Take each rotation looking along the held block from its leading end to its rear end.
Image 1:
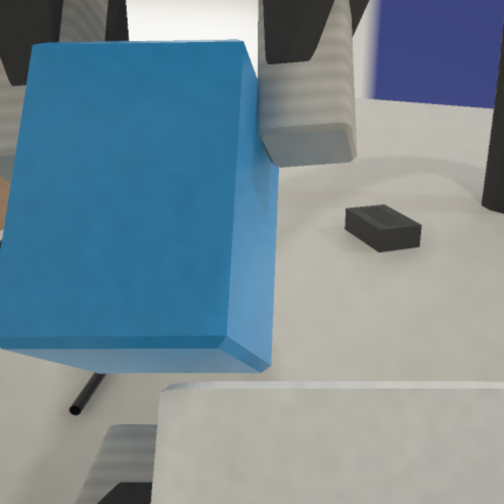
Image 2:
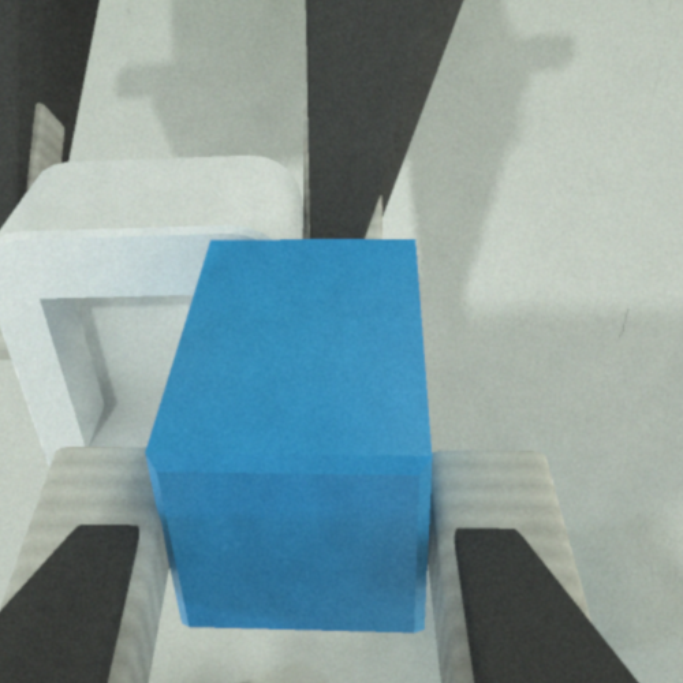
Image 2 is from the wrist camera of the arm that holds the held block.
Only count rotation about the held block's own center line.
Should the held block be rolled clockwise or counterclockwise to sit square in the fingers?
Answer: Counterclockwise
